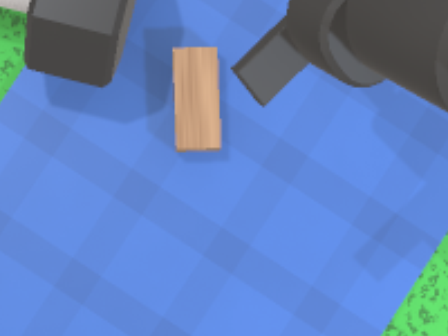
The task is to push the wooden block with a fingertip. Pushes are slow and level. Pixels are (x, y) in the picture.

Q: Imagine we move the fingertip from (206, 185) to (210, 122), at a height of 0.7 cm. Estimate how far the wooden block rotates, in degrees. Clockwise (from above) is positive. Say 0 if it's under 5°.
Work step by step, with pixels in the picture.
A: In the picture, it goes mostly up.
The center of mass is at (196, 99).
The push's line passes right of the center of mass.
Pushing up, right of the center of mass, turns it counterclockwise.
Answer: -19
